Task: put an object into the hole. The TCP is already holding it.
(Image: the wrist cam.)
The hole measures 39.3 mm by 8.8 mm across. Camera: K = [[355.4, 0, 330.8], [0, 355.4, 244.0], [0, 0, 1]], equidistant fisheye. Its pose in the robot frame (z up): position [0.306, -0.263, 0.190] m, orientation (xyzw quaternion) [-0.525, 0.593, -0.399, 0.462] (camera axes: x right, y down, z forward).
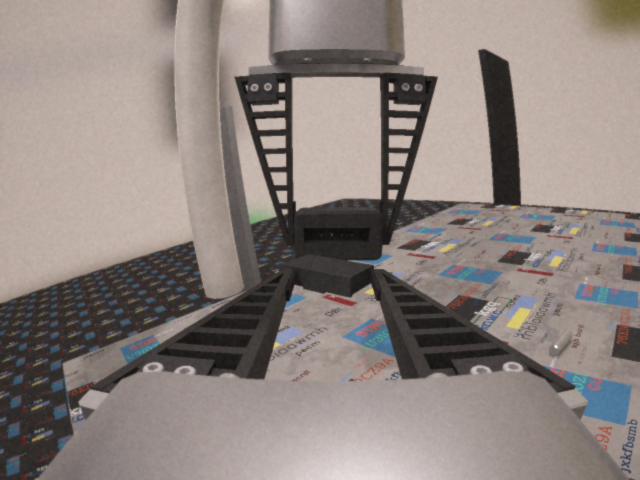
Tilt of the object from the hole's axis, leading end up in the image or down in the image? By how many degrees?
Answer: 1 deg up
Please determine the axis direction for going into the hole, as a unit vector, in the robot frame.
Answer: [1.00, 0.00, -0.05]
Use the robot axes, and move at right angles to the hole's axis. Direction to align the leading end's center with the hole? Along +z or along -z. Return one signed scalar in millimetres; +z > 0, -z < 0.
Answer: +11
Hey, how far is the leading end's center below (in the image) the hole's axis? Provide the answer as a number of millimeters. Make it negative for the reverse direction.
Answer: +11
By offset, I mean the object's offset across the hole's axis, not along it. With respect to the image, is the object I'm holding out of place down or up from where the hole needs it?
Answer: down
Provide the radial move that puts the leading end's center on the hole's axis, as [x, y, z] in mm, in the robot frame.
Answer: [0.6, -0.8, 11.1]
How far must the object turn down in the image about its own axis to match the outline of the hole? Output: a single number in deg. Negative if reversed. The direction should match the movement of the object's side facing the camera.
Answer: 0
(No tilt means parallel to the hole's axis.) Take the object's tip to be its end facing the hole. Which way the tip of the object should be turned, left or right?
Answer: It should be turned to the left.
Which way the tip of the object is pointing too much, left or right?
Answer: It points too much to the right.
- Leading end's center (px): (339, 267)
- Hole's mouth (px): (336, 235)
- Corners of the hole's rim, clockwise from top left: (302, 228), (370, 227), (370, 242), (303, 243)
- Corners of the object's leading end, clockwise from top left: (309, 254), (374, 264), (373, 281), (309, 269)
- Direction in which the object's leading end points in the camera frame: [0.56, -0.19, 0.81]
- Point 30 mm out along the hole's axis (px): (338, 246)
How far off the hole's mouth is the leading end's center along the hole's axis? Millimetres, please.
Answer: Unclear when looking along the axis: probably 22 to 43 mm. A look from the side would help.
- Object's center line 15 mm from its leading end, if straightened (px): (341, 275)
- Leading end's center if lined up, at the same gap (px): (338, 245)
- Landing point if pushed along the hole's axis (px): (338, 254)
